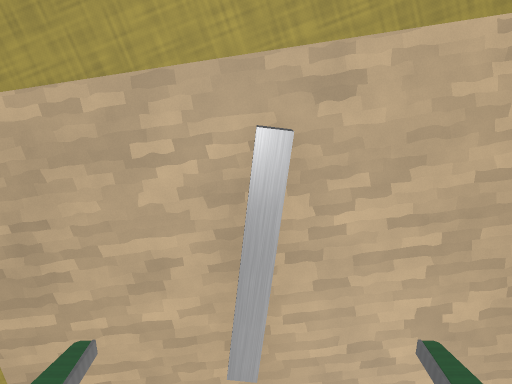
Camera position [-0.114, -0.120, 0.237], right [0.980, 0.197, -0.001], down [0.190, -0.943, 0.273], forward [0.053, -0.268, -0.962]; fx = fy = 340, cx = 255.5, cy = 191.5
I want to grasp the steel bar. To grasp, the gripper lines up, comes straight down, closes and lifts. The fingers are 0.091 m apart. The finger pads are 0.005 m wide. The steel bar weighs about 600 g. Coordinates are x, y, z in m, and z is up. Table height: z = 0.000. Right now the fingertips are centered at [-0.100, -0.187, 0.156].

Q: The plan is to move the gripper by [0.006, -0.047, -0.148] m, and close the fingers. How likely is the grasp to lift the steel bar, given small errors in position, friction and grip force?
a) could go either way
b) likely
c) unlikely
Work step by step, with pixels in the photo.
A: Open fingertips: [190, 258] and [312, 257]
Their height above the table: 0.008 m
Way in: clear.
The fingers overlap it by 0.007 m from their tips.
Width at the pads: 0.025 m
Once gripped, the pads press on it about 5° from head-on.
Weight: about 600 g
Center of mass: [256, 264], 0.005 m horizontally from the middle of where it's gripped
The pads can hold that.
Answer: b
